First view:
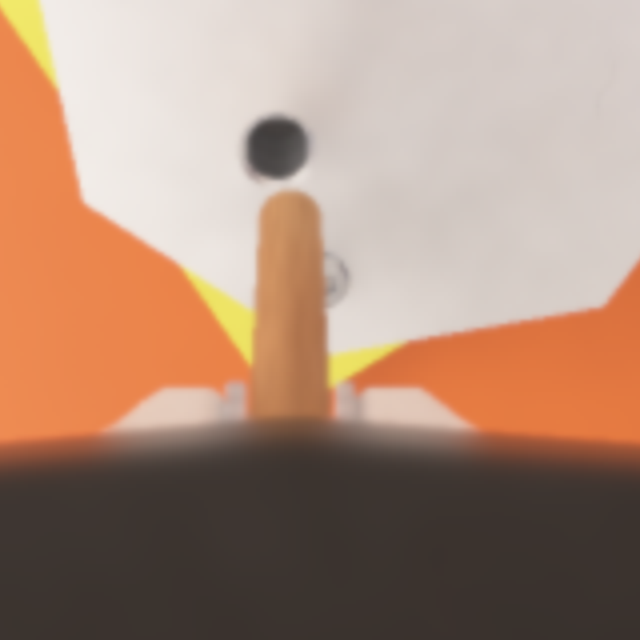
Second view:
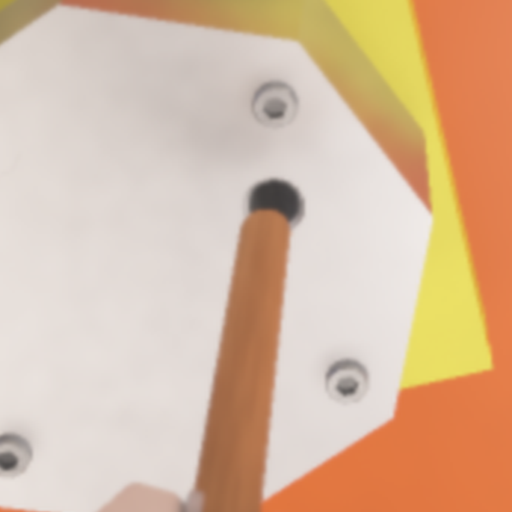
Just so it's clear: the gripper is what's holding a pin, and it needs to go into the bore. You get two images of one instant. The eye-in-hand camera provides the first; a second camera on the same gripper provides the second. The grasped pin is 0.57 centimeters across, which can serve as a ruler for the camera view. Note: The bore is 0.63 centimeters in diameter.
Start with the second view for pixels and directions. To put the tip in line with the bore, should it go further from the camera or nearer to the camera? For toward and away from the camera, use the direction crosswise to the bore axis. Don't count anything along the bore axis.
Further
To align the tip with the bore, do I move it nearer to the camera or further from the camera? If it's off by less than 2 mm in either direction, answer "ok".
Further
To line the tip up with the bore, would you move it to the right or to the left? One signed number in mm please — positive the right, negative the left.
0.6
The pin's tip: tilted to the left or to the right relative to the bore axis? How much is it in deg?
0.0°
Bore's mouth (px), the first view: (277, 150)
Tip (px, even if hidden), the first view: (290, 218)
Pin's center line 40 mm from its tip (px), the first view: (290, 407)
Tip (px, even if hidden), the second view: (265, 231)
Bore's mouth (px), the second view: (273, 207)
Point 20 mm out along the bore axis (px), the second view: (261, 298)
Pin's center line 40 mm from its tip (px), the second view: (231, 472)
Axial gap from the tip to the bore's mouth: 11.3 mm
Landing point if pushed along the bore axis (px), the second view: (272, 183)
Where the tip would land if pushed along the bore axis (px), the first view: (290, 179)
